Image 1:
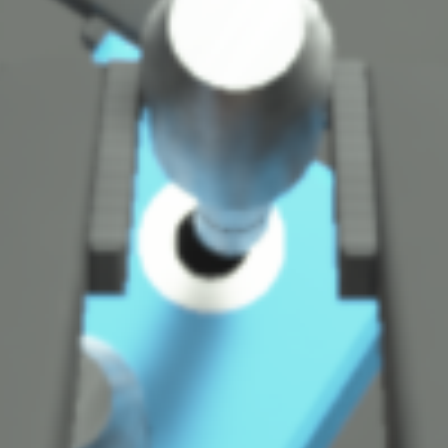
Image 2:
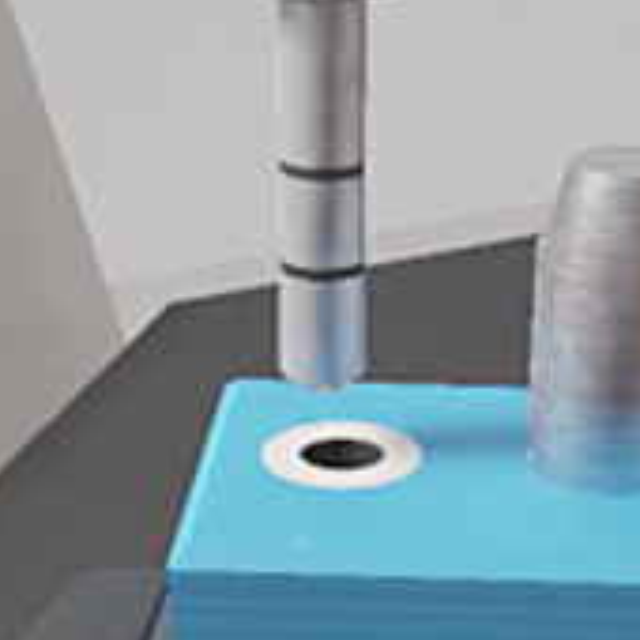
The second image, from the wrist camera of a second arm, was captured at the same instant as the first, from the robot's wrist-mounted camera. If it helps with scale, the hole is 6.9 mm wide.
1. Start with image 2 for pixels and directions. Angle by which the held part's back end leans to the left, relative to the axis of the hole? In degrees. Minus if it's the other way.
-0.2

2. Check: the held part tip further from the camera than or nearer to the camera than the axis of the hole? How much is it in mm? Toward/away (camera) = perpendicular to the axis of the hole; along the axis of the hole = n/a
further, 1 mm

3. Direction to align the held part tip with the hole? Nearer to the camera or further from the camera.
nearer

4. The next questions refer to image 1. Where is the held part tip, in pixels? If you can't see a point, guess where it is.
(233, 219)

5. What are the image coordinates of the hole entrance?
(211, 241)

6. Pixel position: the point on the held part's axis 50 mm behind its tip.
(236, 41)

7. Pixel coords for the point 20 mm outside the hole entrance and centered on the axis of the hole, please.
(210, 185)

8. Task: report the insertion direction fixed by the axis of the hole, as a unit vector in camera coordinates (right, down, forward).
[0.01, 0.25, 0.97]

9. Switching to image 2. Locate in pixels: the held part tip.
(323, 380)

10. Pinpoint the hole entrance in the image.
(342, 454)

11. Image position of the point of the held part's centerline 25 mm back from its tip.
(321, 52)

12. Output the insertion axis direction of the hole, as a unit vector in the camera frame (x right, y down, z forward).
[-0.03, 0.89, 0.46]

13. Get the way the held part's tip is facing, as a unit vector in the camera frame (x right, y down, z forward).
[-0.04, 0.89, 0.46]

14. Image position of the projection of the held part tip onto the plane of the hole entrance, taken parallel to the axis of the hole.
(323, 447)

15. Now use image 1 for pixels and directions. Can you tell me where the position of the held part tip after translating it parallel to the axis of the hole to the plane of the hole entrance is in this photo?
(233, 234)
